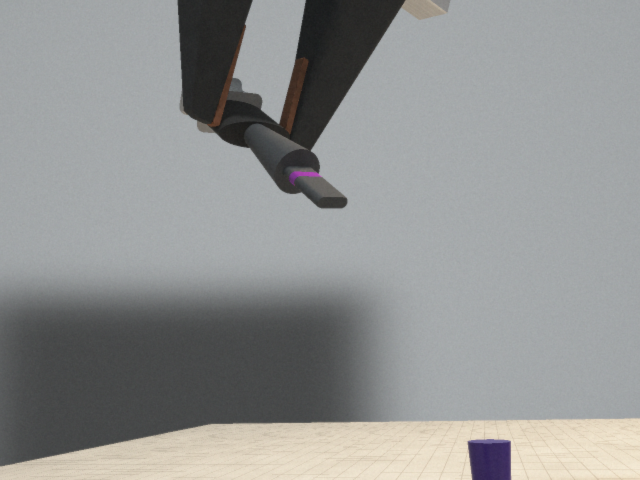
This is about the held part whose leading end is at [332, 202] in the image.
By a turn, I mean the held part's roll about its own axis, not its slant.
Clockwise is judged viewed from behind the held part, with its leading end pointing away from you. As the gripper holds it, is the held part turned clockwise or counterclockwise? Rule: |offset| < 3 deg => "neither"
Clockwise
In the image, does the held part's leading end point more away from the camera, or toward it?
Toward
